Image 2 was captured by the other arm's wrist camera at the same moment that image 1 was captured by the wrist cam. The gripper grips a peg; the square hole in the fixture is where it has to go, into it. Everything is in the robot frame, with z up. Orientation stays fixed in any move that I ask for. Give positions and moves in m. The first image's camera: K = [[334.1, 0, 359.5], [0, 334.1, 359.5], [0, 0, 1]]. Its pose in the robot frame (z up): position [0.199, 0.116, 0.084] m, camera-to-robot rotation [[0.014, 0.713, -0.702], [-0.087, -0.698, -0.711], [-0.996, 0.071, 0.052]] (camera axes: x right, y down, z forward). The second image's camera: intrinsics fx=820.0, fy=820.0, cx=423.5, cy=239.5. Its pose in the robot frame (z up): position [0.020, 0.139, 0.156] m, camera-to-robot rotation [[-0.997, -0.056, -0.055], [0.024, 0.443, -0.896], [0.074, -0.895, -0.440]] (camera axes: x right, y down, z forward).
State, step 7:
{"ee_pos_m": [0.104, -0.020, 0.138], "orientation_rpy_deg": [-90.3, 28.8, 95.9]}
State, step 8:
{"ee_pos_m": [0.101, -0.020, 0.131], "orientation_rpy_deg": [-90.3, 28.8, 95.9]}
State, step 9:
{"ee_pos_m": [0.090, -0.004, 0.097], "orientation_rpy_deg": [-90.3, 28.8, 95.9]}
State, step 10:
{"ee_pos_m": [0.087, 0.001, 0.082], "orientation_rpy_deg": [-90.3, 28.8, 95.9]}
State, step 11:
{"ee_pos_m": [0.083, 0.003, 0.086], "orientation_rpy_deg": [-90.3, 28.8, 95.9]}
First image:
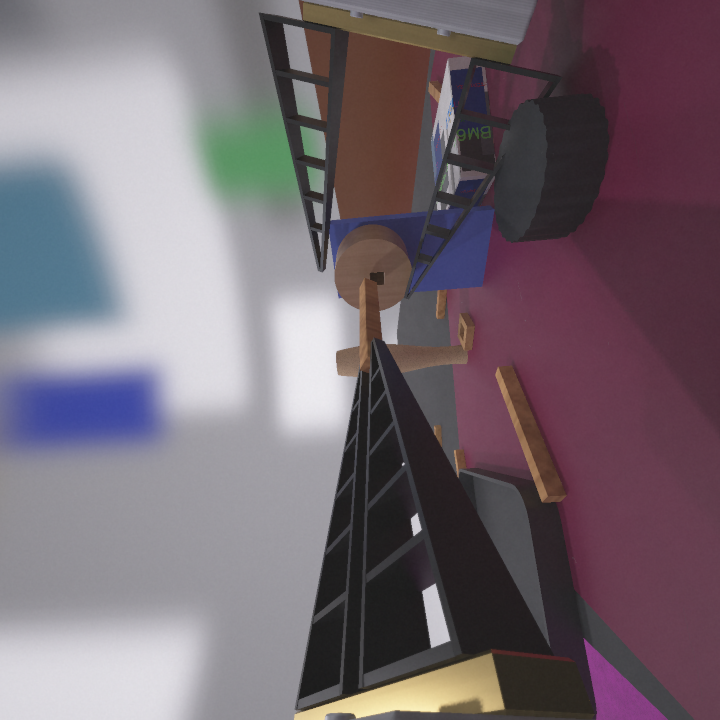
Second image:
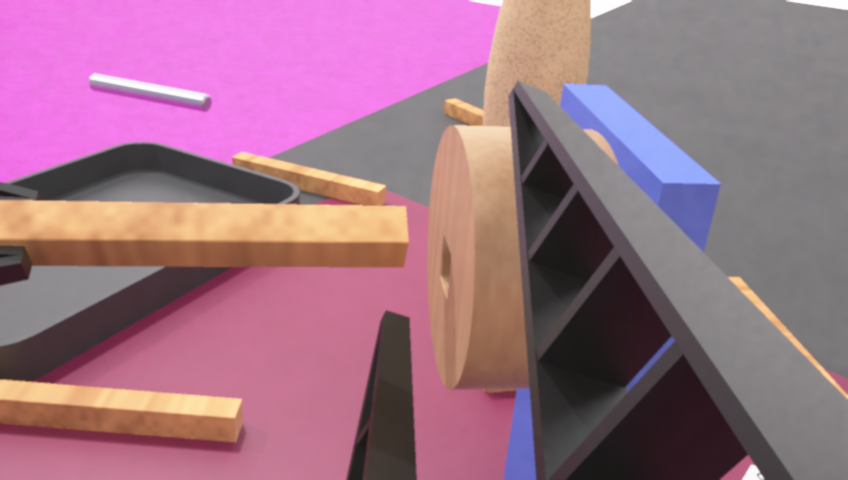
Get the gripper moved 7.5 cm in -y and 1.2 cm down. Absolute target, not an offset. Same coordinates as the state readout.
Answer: [0.083, -0.072, 0.074]
